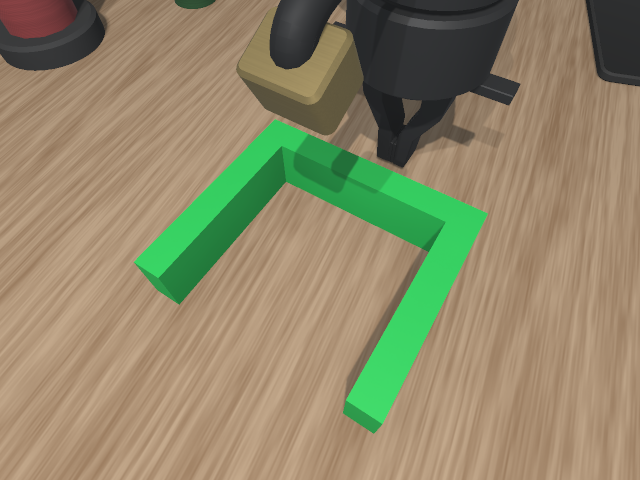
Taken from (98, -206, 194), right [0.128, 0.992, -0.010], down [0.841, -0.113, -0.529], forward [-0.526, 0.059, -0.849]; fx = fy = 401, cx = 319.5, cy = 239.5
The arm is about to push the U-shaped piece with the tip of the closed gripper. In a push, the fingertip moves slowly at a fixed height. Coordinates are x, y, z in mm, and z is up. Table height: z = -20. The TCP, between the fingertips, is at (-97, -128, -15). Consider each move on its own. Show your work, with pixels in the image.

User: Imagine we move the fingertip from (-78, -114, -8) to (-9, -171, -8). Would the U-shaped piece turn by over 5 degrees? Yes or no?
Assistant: Center of mass: (332, 232)
Path: (425, 163) to (360, 262)
Looking along the push, its line passes 23 mm left of the center of mass.
Pushing on the left turns it clockwise.
Answer: Yes

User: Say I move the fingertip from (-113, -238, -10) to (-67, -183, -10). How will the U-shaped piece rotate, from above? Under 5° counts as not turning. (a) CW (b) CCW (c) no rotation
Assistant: Center of mass: (332, 232)
Path: (239, 145) to (325, 187)
Looking along the push, its line passes 31 mm left of the center of mass.
Pushing on the left turns it clockwise.
Answer: a

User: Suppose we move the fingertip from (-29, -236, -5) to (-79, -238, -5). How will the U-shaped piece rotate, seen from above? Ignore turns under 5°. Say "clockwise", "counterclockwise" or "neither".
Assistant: Center of mass: (332, 232)
Path: (244, 242) to (239, 177)
Looking along the push, its line passes 51 mm left of the center of mass.
Pushing on the left turns it clockwise.
Answer: clockwise

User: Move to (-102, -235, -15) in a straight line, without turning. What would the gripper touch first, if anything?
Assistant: Path of the gripper's tip: (396, 152) to (245, 162)
Height above the table: 5 mm to 5 mm
After 54 mm, a finger hits the U-shaped piece at (320, 139).
Answer: The U-shaped piece
